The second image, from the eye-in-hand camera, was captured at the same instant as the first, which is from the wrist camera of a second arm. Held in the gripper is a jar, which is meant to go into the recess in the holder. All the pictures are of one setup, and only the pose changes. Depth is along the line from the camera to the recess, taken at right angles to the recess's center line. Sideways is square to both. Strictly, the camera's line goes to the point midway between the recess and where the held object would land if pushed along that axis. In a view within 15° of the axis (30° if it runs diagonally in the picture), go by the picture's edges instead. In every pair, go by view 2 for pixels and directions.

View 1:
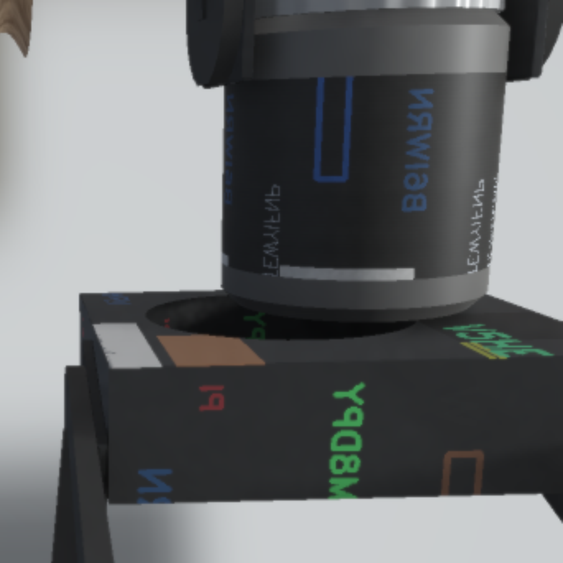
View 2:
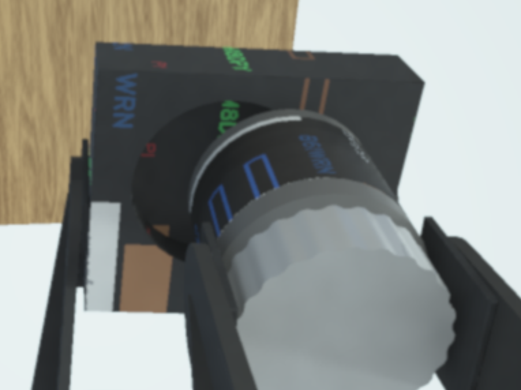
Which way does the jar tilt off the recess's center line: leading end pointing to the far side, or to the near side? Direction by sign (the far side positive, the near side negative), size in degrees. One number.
-1
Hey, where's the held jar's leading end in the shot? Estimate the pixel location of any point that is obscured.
[277, 189]

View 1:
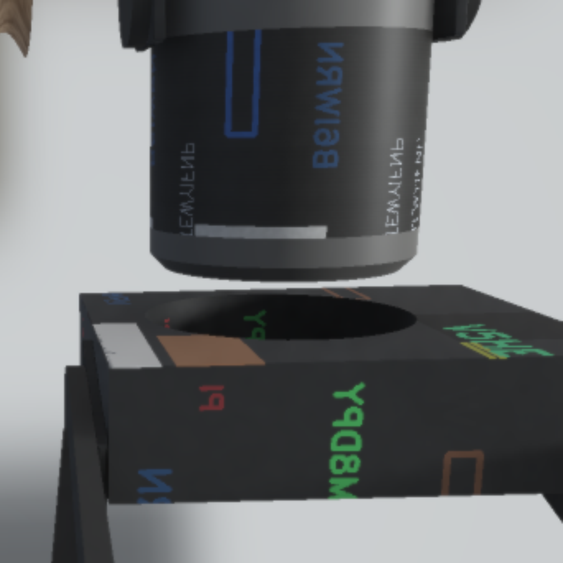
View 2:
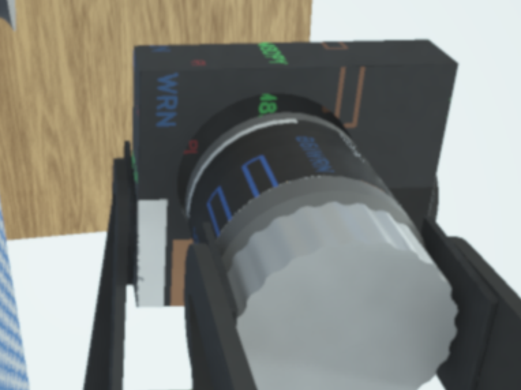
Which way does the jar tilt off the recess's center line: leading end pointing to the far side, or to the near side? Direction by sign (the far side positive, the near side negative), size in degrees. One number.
0
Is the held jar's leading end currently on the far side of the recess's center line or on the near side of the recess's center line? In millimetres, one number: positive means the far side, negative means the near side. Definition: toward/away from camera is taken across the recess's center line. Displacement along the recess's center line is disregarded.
0
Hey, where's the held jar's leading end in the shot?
[273, 194]

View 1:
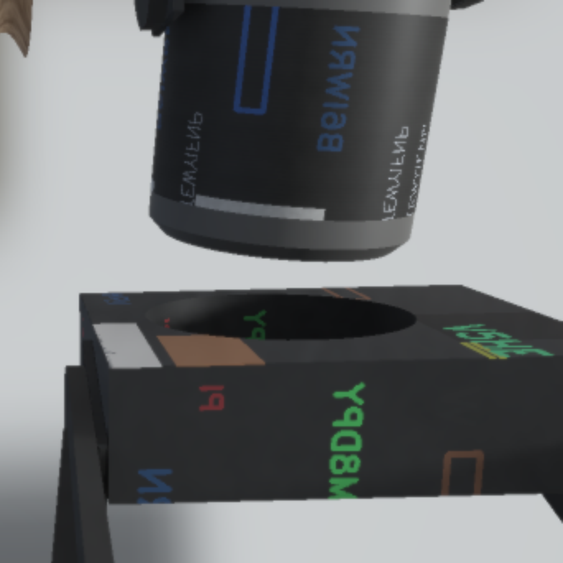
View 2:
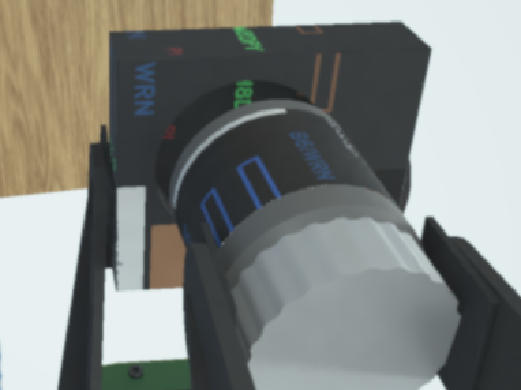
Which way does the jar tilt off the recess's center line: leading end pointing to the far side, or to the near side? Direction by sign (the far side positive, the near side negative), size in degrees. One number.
-7
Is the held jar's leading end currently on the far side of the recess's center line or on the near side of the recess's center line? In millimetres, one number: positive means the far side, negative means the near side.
-3
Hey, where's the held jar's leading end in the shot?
[256, 176]

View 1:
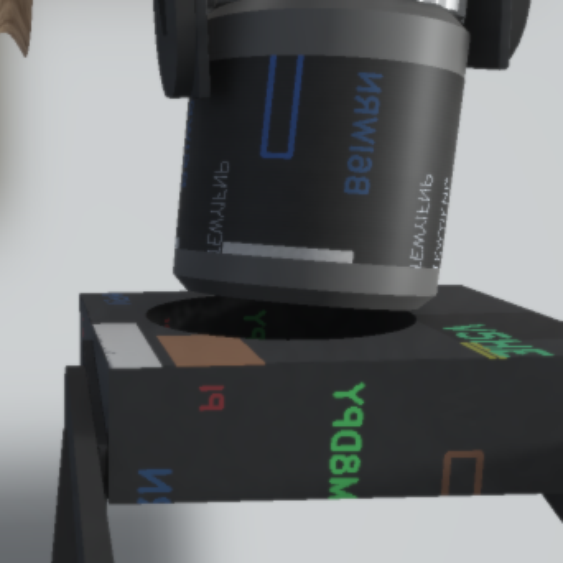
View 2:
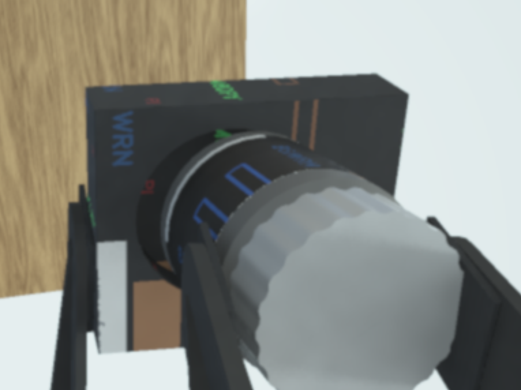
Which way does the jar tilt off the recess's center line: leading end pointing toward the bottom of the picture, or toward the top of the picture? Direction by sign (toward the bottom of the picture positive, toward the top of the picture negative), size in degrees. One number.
5
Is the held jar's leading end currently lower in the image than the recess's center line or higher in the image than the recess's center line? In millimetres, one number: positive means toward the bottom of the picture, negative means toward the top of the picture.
-1
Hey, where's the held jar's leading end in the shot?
[244, 216]
